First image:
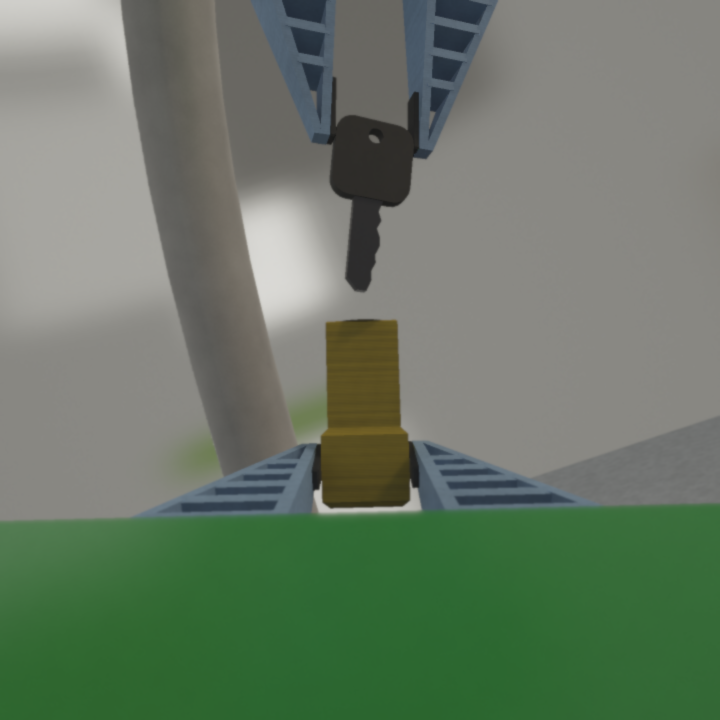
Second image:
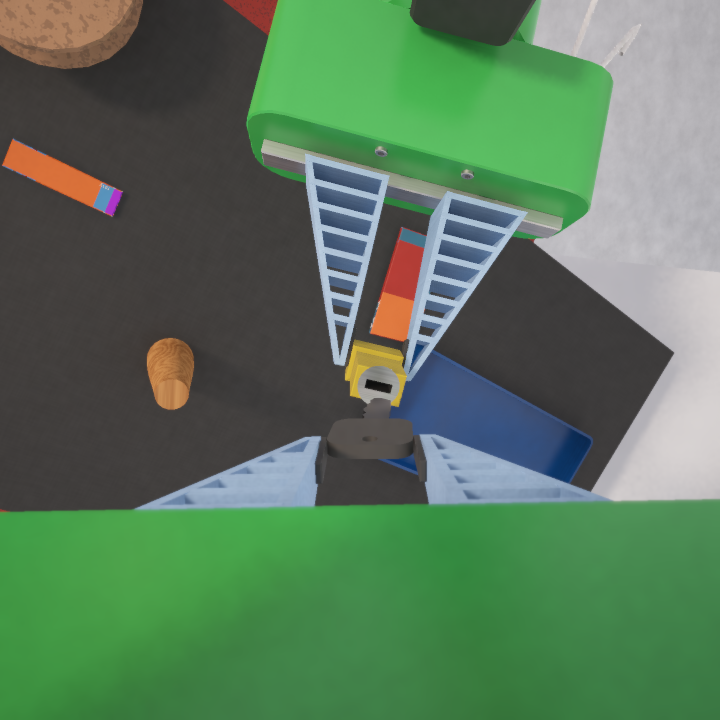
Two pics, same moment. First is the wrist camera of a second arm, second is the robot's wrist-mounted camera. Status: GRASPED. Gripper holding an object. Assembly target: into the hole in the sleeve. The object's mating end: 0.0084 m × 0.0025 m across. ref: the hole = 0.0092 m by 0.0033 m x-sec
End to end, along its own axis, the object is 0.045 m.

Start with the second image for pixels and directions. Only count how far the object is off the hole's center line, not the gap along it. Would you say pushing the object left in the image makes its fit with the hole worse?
Yes
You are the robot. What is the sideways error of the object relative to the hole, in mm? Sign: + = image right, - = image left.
-1.3 mm
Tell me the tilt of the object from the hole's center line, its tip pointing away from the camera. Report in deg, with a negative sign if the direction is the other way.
3
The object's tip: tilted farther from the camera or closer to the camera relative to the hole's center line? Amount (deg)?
3° farther
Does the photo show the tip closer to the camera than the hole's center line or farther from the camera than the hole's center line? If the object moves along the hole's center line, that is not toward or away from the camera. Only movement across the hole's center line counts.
Farther
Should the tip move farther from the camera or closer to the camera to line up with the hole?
Closer
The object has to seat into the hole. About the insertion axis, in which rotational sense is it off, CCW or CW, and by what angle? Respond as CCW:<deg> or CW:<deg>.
CCW:15
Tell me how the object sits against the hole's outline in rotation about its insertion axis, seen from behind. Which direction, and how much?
Counterclockwise, 15 degrees
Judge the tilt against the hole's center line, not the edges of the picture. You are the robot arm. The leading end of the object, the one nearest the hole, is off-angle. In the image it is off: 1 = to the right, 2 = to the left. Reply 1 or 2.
1
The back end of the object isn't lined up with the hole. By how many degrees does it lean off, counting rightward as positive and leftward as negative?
-6°
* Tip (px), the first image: [360, 291]
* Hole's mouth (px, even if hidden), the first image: [361, 324]
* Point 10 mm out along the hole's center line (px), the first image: [360, 284]
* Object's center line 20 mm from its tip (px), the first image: [367, 216]
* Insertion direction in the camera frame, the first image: [0.03, 0.99, -0.10]
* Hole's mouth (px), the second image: [378, 386]
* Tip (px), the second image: [378, 401]
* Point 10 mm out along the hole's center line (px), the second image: [380, 394]
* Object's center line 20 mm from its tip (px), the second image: [374, 420]
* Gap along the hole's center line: 9.1 mm
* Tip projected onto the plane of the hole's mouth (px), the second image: [376, 394]
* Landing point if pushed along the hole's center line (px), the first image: [361, 326]
